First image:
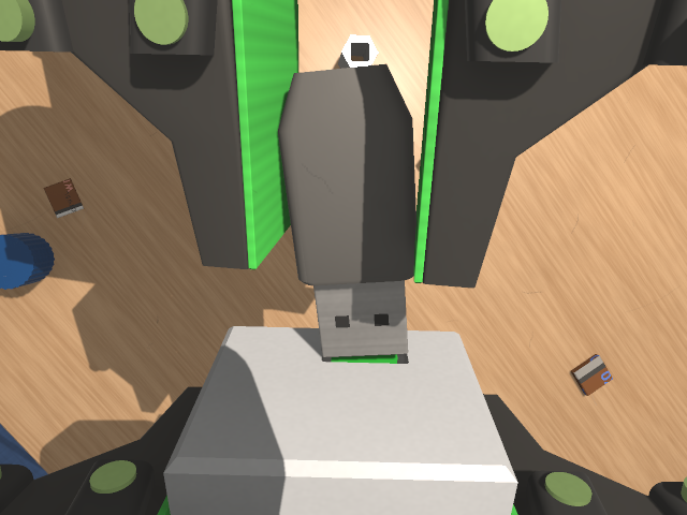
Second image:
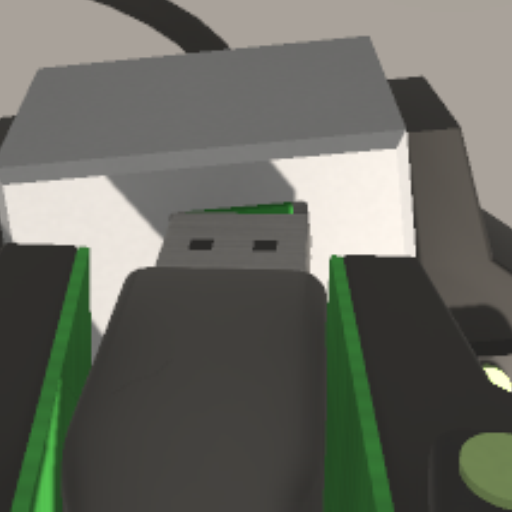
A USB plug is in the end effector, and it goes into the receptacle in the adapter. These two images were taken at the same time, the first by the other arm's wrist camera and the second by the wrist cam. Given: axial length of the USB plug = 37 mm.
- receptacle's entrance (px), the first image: (364, 353)
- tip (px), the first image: (365, 348)
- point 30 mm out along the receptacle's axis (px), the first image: (374, 141)
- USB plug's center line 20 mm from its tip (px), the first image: (353, 214)
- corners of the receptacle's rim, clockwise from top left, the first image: (323, 342), (405, 345), (409, 363), (321, 361)
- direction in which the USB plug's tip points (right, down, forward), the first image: [0.09, 0.93, 0.36]
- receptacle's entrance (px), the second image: (240, 230)
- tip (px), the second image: (241, 235)
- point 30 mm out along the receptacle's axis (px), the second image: (247, 481)
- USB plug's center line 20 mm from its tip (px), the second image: (212, 379)
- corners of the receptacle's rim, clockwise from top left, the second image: (168, 213), (307, 200), (311, 248), (175, 260)
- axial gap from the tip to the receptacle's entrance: 0.8 mm
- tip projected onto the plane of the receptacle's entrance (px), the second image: (241, 230)
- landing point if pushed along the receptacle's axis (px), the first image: (365, 353)

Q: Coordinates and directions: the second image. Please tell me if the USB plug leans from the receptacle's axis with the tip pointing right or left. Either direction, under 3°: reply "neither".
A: right

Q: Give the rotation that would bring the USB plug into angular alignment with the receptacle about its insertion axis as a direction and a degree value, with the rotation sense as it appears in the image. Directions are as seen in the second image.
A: anticlockwise 3 deg

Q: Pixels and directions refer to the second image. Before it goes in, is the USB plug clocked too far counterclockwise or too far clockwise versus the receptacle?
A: clockwise

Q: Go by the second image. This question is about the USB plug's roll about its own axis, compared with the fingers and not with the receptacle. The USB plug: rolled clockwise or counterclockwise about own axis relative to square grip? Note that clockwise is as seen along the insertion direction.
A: counterclockwise

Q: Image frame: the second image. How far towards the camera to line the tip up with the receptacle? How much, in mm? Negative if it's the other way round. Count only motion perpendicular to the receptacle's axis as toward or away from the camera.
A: 0.0

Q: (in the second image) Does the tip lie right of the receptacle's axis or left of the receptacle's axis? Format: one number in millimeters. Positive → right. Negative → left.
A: 0.1
